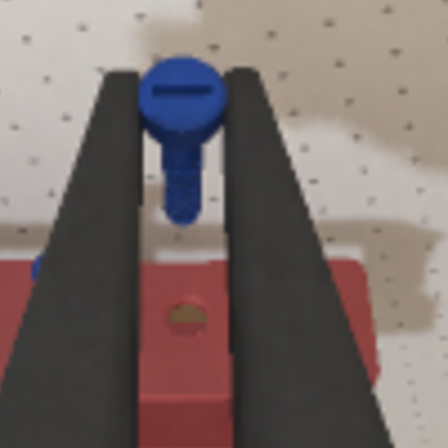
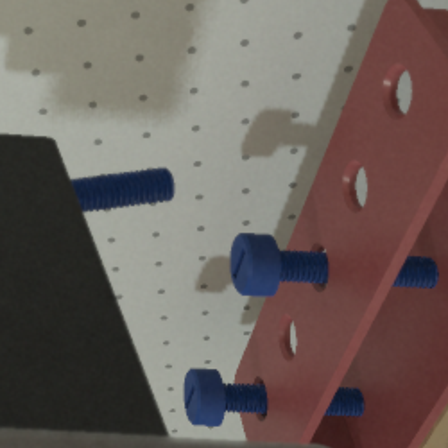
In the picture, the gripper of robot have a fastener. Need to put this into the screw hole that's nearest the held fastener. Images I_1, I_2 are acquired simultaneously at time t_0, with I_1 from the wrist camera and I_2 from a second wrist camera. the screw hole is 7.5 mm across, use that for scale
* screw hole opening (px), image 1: (187, 315)
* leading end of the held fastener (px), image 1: (182, 210)
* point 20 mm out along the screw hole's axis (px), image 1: (187, 253)
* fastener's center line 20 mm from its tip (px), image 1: (182, 152)
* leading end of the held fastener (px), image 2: (167, 183)
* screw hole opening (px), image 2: (354, 186)
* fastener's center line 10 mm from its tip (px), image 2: (113, 191)
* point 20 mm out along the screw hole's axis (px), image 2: (243, 180)
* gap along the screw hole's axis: 3.34 cm
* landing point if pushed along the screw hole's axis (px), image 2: (355, 193)
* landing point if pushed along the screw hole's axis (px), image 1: (184, 321)
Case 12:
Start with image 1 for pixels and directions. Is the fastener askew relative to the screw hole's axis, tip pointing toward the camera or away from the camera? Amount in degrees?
away, 14°
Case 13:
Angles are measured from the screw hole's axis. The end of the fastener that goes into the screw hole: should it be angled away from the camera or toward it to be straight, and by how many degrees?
Toward the camera, 14°
